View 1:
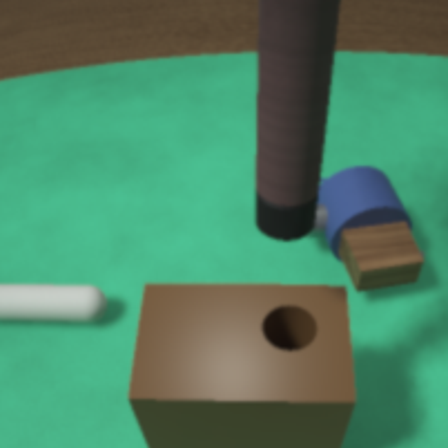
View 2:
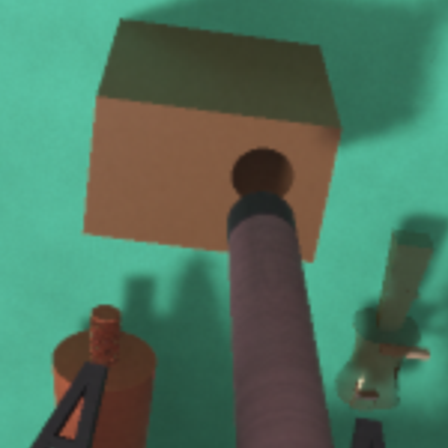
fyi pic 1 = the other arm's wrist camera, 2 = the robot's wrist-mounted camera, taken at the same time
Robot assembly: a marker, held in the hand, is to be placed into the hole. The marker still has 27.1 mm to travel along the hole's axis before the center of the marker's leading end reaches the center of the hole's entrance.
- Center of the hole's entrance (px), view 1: (289, 327)
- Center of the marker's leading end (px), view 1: (284, 224)
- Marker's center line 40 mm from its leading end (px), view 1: (297, 29)
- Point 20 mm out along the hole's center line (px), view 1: (294, 269)
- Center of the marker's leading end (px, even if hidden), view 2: (260, 219)
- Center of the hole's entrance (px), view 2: (262, 176)
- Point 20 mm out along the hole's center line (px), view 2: (266, 226)
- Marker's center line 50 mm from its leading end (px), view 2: (279, 395)
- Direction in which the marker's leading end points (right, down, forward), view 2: [-0.01, -0.31, 0.95]
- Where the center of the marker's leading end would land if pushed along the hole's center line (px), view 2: (255, 151)
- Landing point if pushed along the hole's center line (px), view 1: (279, 308)
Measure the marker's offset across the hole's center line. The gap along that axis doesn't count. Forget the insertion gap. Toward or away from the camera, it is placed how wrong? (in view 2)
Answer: Too much toward the camera
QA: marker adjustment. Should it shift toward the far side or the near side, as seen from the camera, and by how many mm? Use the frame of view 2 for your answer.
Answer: Far side, 6 mm
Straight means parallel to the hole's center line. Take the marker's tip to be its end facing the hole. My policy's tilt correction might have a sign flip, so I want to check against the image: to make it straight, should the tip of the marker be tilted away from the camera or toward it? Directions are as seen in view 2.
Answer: The tip should be tilted toward the camera.
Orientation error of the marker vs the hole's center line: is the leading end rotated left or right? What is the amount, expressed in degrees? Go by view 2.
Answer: Left, 1 deg
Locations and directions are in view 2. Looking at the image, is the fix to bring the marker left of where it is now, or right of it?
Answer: The fix is to bring it right.
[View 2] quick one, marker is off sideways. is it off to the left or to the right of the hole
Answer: to the left
